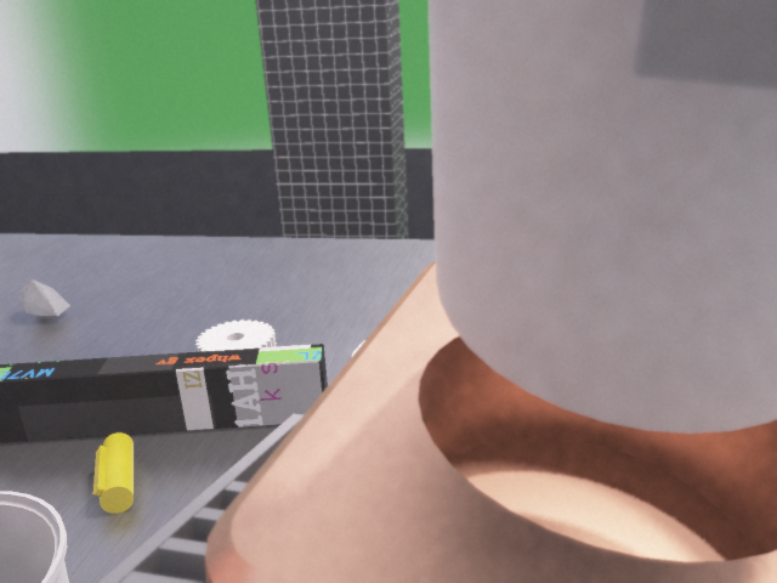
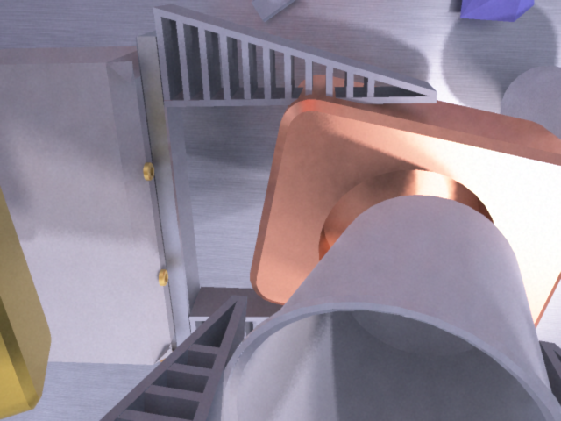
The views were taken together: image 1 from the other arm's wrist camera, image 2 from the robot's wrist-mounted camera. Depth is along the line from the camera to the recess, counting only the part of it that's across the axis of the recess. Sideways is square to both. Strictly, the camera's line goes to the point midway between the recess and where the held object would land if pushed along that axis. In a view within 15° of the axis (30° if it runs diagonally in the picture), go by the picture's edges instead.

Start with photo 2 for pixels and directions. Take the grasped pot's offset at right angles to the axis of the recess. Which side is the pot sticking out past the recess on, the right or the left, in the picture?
right

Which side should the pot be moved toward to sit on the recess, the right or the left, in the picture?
left

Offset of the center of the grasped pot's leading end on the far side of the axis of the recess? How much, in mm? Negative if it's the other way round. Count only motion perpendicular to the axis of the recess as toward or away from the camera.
0

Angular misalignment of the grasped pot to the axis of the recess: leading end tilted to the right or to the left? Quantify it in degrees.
right, 13 deg

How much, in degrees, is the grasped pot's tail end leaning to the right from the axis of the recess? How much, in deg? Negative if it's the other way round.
-13

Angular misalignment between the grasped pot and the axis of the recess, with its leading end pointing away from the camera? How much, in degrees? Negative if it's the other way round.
5

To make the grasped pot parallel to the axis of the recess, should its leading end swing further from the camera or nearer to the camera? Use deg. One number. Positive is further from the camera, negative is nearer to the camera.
-5
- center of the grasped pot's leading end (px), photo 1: (629, 281)
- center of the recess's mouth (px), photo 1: (614, 408)
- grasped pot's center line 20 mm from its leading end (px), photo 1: (672, 119)
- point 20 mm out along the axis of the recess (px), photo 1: (649, 256)
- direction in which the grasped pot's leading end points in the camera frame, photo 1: [0.00, 0.77, 0.63]
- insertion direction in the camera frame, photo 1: [-0.05, 0.90, 0.44]
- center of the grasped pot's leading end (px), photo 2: (421, 280)
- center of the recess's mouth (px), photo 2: (406, 252)
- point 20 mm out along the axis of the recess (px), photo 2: (414, 292)
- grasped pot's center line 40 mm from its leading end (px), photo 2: (396, 387)
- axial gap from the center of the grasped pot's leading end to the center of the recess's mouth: 16 mm
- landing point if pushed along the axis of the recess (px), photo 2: (414, 249)
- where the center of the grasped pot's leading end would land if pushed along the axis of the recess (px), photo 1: (603, 397)
